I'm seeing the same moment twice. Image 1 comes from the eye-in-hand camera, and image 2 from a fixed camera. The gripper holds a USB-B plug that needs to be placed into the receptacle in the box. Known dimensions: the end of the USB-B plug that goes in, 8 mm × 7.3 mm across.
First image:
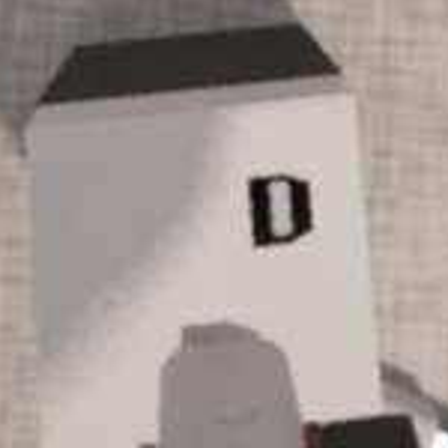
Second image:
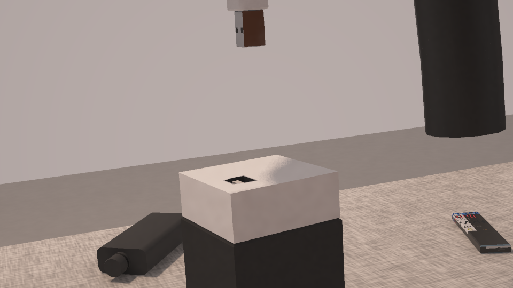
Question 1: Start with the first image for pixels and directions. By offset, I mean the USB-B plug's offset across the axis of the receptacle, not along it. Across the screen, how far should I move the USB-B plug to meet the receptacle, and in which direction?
8.6 mm to the right
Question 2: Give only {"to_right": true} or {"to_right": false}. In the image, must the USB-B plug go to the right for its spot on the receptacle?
{"to_right": true}
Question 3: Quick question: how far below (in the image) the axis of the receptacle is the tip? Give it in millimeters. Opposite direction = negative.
3.6
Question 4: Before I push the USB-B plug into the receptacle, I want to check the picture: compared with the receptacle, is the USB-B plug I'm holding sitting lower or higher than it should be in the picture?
lower
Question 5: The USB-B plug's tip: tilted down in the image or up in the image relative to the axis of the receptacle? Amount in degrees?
down, 1°
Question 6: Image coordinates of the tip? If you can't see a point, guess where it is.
[222, 366]
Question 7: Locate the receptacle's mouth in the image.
[281, 209]
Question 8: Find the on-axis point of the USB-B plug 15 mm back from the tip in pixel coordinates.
[228, 430]
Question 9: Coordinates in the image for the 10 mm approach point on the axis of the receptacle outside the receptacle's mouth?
[287, 229]
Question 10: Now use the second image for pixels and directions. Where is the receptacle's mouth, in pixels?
[239, 180]
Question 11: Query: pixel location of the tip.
[250, 46]
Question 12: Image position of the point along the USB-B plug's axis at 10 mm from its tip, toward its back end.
[248, 16]
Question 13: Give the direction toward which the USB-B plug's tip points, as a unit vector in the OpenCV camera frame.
[0.06, 0.98, 0.20]
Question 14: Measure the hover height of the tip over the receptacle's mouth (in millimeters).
43.9 mm
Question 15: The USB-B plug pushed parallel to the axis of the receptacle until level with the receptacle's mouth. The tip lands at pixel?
[257, 174]
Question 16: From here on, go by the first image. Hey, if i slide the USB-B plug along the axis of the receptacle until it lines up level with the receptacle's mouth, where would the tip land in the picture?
[213, 240]
